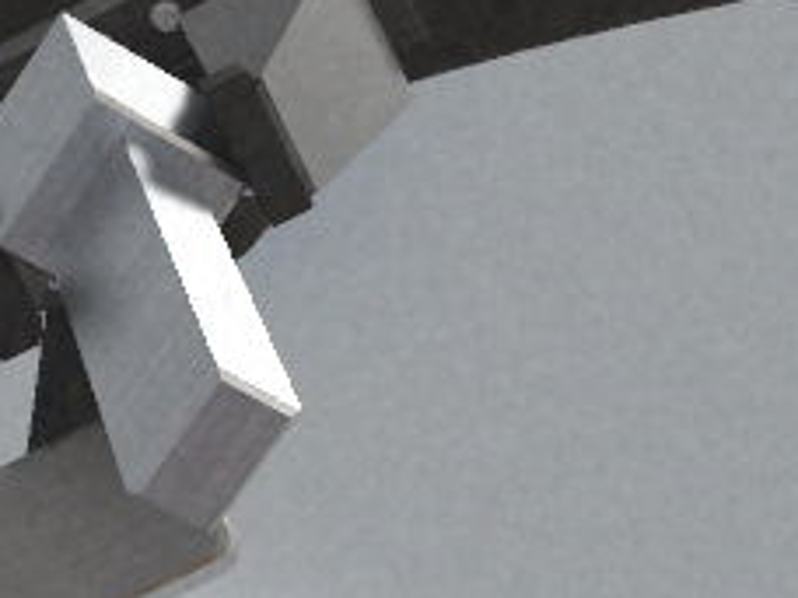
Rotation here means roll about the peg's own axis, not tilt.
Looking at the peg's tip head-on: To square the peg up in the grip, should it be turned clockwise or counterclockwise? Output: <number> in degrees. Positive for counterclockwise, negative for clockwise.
-31
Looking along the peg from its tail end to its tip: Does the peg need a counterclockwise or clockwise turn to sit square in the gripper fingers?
Counterclockwise
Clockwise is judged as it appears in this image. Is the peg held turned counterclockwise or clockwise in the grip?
Counterclockwise
